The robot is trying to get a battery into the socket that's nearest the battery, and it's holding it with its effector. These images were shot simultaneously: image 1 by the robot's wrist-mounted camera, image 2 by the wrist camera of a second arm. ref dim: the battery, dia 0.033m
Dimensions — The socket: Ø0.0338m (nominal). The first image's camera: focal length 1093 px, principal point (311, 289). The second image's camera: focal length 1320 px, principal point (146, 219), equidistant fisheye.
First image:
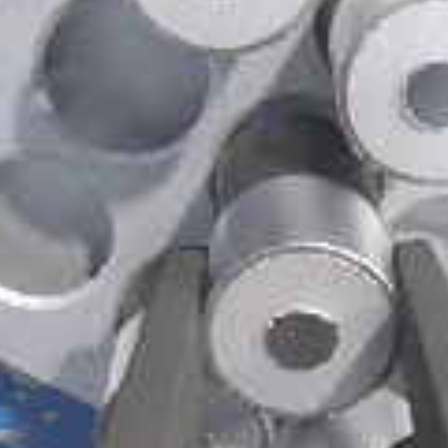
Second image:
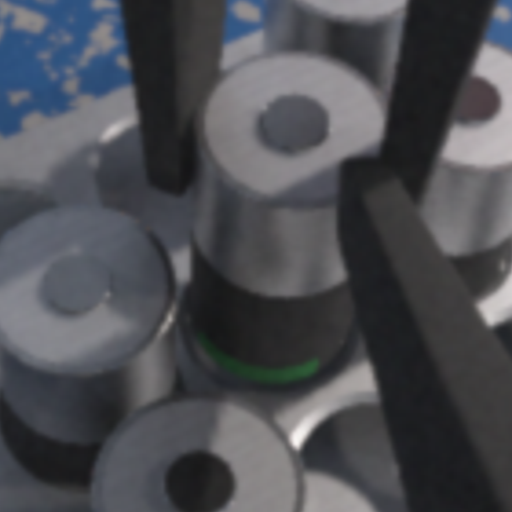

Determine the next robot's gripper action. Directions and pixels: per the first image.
It's lined up and straight, so guide it straight in.

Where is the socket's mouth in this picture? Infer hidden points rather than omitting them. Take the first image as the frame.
(296, 179)

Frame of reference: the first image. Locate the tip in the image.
(295, 185)

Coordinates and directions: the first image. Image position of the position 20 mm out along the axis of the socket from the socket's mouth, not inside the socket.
(297, 219)

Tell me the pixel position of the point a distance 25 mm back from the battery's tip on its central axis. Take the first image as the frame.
(298, 237)

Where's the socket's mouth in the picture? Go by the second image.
(270, 317)

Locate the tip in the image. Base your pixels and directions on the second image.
(270, 310)

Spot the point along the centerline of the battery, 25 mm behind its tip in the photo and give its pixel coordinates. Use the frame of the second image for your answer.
(279, 243)

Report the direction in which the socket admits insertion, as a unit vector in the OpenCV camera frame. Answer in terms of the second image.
[0.01, 0.55, 0.83]

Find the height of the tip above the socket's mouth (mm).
3.0 mm

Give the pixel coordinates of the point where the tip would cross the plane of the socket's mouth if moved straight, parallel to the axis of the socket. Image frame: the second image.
(269, 317)

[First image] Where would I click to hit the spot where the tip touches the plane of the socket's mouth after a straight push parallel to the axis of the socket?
(295, 179)
